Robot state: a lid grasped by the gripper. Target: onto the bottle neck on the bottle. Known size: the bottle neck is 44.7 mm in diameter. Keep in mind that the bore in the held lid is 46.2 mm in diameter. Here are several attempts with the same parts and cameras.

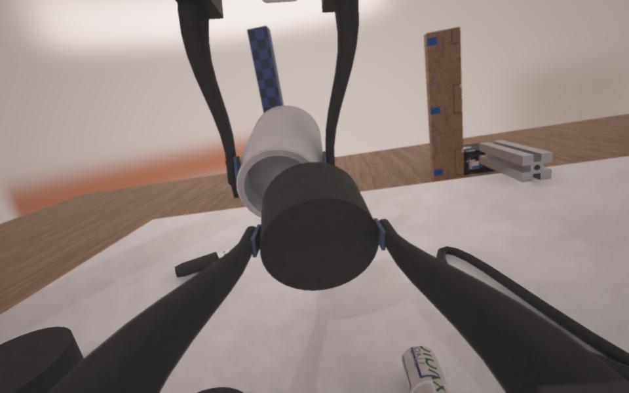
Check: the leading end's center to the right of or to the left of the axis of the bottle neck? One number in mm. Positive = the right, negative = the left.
+17
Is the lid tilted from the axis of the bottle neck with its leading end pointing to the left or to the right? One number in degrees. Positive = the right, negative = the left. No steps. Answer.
-6
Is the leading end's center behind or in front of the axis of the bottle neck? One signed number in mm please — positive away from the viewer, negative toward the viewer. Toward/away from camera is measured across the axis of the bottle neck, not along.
+4
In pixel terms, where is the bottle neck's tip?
[279, 188]
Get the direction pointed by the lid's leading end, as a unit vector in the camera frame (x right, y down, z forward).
[-0.12, -0.52, 0.85]

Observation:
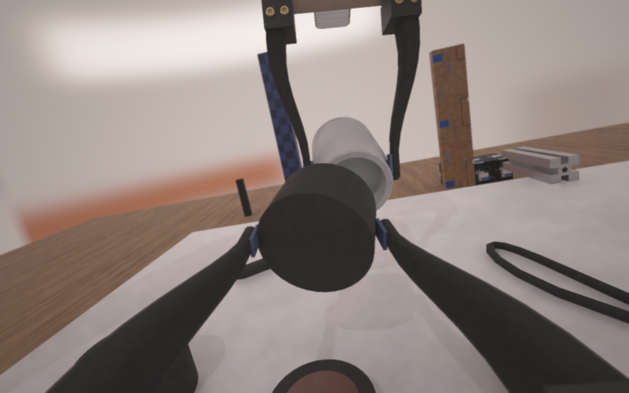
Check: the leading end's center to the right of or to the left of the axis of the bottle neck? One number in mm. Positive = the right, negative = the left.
-18
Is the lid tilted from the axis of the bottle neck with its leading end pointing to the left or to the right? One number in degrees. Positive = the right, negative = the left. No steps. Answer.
+12
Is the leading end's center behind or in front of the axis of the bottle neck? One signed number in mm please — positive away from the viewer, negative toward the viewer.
-6
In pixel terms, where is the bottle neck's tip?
[355, 186]
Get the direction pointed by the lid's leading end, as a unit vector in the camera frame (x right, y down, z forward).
[0.20, -0.45, 0.87]

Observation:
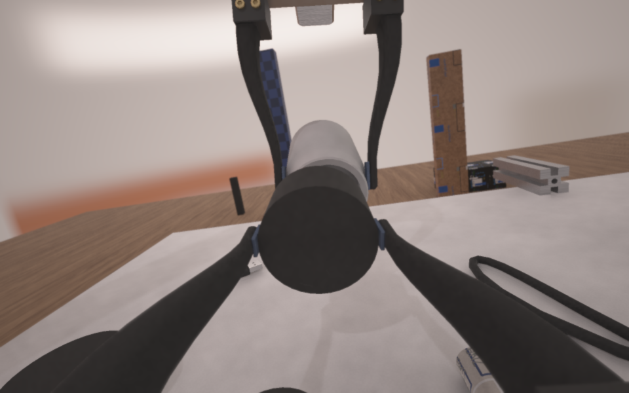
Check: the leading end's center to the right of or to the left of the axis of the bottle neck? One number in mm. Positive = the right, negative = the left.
-6
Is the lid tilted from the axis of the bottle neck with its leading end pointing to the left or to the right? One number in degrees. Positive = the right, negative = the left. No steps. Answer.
+1
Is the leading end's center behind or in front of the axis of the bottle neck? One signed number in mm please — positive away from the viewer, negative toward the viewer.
+2
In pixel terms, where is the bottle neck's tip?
[327, 196]
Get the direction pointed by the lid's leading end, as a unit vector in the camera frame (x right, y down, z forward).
[0.01, -0.33, 0.94]
